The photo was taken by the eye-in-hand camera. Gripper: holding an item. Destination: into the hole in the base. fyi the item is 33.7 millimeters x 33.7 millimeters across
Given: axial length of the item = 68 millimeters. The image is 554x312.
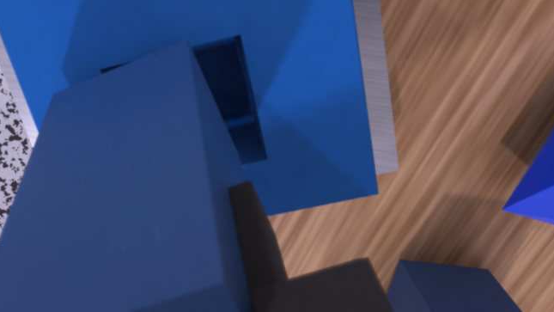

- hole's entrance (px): [186, 115]
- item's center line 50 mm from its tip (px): [145, 295]
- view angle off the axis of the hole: 26 deg
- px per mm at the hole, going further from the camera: 3.7
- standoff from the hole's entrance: 3.7 mm
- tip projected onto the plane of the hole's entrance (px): [149, 118]
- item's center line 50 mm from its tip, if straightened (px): [138, 275]
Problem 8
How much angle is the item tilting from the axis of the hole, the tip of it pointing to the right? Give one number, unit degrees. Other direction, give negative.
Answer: -1
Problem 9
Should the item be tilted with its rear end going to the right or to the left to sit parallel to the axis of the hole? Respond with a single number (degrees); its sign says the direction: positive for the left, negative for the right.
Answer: 1
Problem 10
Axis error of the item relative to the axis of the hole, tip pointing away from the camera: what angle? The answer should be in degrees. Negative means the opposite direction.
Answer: -4
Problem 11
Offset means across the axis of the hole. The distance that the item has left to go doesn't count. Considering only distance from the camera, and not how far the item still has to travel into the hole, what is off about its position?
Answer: It is too far from the camera
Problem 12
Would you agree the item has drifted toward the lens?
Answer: No
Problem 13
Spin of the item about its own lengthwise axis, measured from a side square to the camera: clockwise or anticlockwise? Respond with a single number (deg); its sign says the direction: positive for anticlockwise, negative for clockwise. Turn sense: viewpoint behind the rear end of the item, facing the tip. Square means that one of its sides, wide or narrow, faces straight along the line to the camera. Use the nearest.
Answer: 25
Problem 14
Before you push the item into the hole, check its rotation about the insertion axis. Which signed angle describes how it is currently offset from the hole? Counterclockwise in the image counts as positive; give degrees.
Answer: +9°
